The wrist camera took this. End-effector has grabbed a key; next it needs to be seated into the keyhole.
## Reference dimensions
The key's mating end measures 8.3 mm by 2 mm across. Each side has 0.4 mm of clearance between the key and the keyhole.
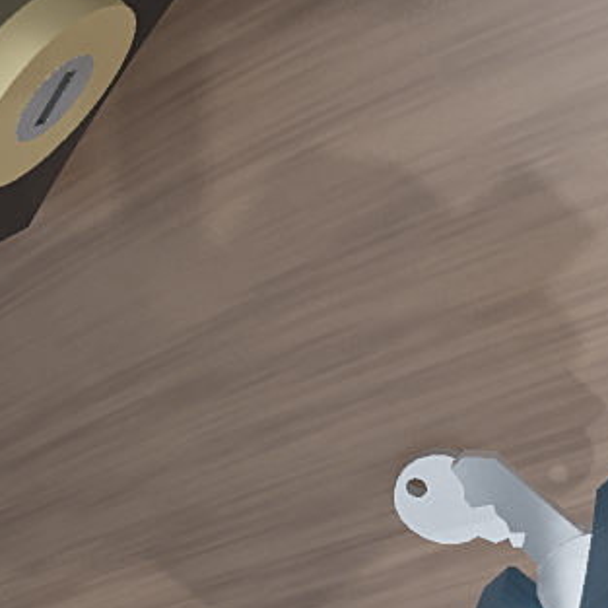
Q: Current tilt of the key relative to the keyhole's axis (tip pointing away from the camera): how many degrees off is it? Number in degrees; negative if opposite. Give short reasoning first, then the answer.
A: If it were straight, the key would be seen about 102° from end-on
It's seen about 104° from end-on
Its back end leans 104 - 102 = 2° away from the camera, so its tip points toward the camera
Answer: -2

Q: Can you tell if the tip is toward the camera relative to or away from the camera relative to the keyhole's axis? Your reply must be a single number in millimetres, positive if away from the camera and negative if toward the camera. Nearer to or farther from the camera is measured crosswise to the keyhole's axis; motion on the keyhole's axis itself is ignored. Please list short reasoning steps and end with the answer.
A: Tip at (457, 459), keyhole at (54, 98)
Gap along the axis ≈ 73.0 mm
Pushed straight in, it lands at (52, 102)
Its miss has a component of 1.2 px away from the camera
Scale that way ≈ 2.58 px/mm
Offset = 1.2 / 2.58 = 0.5 mm
Answer: +0.5

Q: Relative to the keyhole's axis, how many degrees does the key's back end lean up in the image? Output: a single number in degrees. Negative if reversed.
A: 0

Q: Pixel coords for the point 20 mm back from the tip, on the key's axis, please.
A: (563, 548)

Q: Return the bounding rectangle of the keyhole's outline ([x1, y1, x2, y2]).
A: [33, 69, 77, 126]

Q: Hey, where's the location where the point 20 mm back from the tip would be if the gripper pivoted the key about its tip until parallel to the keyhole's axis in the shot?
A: (566, 550)

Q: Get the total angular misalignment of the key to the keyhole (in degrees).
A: 3°

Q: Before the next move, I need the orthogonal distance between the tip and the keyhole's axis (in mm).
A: 0.8 mm
